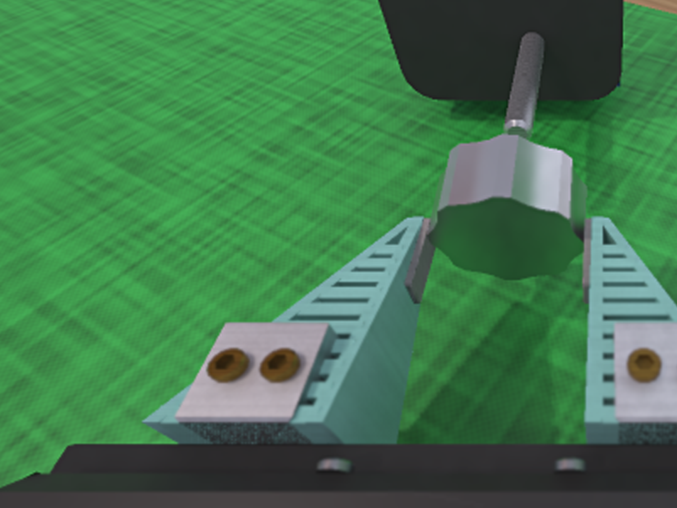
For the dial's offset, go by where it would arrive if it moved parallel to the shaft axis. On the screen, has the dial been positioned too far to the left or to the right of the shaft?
It has been positioned too far to the right.
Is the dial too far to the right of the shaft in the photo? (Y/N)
Y
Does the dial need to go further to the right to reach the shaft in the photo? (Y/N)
N
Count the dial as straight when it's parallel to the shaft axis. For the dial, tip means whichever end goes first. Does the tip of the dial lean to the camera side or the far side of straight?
It leans to the camera side, by 9°.
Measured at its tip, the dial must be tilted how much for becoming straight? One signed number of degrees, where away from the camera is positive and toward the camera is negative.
+9°
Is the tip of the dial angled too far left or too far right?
Too far left
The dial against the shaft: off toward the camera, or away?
toward the camera
